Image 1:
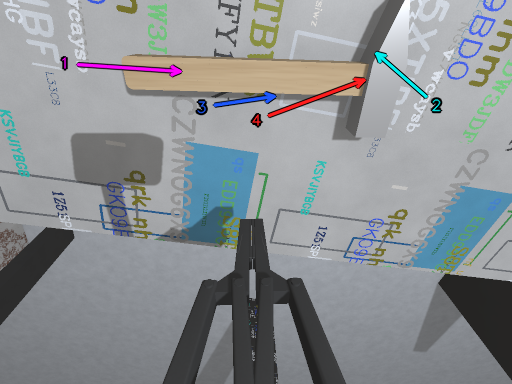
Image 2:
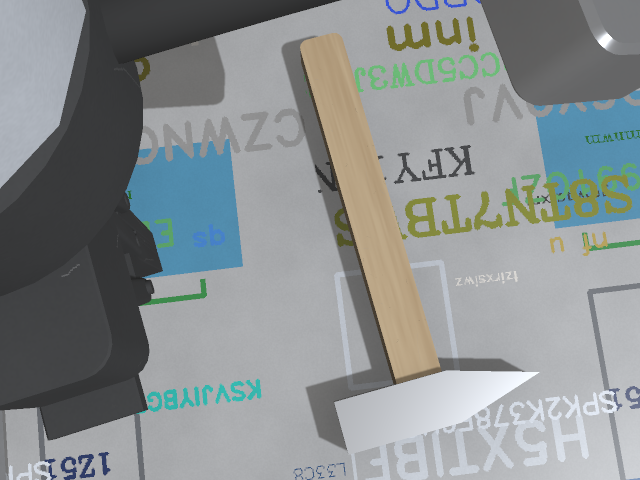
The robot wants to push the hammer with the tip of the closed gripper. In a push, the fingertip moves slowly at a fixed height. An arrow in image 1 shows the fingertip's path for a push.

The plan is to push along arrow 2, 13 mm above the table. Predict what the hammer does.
It slides, and turns counterclockwise by about 20° (seen from above).
